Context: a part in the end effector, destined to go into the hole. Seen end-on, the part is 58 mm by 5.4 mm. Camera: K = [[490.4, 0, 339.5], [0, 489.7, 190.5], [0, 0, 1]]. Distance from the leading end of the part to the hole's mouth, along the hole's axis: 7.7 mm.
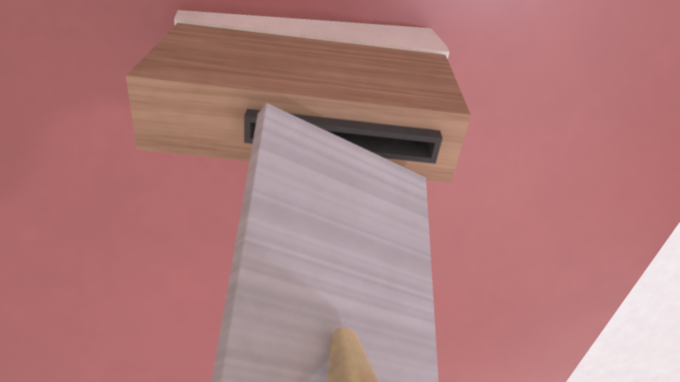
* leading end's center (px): (348, 147)
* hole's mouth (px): (342, 140)
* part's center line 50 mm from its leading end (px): (341, 309)
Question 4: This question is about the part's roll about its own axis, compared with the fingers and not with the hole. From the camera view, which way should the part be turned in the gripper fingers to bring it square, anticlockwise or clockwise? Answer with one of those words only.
clockwise
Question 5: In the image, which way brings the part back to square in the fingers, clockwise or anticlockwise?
clockwise
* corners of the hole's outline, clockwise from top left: (249, 122), (435, 142), (431, 158), (249, 138)
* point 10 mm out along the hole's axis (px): (341, 157)
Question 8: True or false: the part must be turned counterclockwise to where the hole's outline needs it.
True
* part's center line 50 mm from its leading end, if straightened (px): (345, 264)
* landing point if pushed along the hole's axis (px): (348, 135)
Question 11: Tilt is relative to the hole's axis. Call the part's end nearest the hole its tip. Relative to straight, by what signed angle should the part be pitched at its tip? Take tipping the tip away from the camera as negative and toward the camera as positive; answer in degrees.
-22°
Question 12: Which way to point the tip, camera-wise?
Away from the camera.
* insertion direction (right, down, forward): [0.03, -0.58, 0.81]
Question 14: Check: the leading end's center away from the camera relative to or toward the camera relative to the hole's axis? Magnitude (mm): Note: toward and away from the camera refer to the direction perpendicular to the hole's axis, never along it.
toward, 2.0 mm
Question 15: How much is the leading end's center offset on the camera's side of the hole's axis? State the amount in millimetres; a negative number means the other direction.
+2.0
